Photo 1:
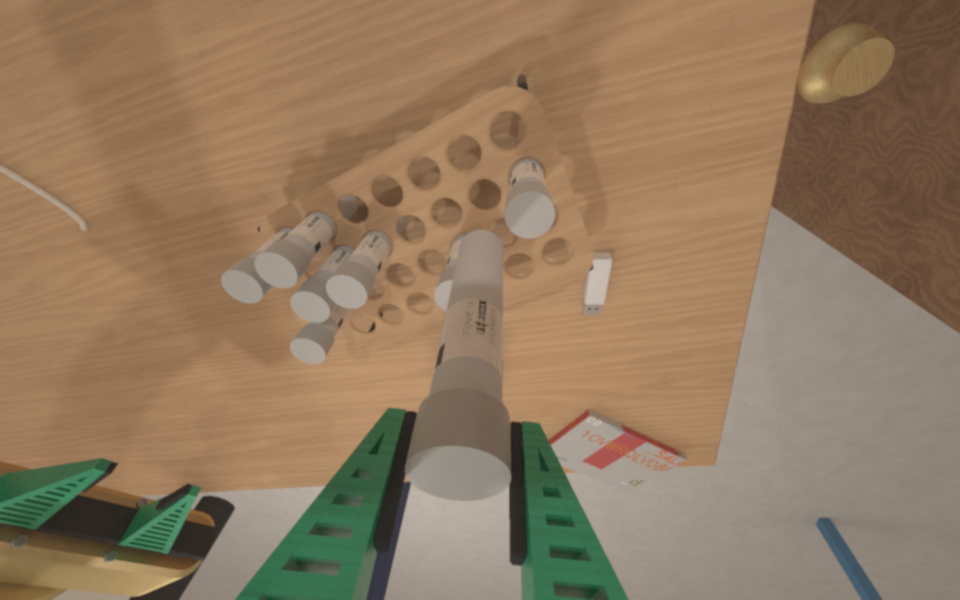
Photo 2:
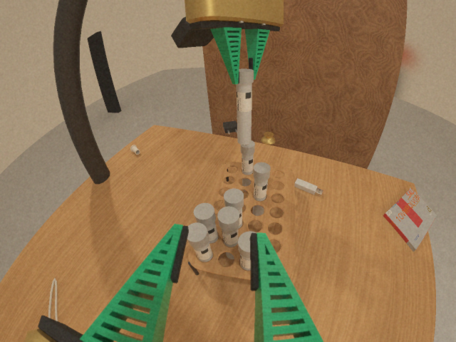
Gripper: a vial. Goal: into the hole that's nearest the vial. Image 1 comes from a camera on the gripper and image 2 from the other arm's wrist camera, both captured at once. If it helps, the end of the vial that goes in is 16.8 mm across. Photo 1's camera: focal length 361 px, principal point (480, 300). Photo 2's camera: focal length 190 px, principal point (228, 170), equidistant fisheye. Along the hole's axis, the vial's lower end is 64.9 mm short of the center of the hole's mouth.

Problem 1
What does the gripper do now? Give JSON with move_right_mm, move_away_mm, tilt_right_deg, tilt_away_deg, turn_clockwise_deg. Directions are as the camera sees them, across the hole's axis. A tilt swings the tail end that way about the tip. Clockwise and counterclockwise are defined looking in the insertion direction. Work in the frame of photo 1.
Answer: {"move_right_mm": -2.5, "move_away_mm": 3.6, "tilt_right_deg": -1, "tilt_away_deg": 0, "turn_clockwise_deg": 0}
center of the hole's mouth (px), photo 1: (484, 195)
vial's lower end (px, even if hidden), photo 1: (481, 248)
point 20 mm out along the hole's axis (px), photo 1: (482, 210)
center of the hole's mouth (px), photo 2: (245, 181)
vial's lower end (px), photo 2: (244, 141)
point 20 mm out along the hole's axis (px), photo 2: (245, 171)
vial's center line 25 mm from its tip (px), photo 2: (244, 124)
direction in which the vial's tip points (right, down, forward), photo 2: [0.04, 0.76, 0.64]
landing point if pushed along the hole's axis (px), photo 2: (244, 179)
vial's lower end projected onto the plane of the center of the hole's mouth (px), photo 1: (490, 190)
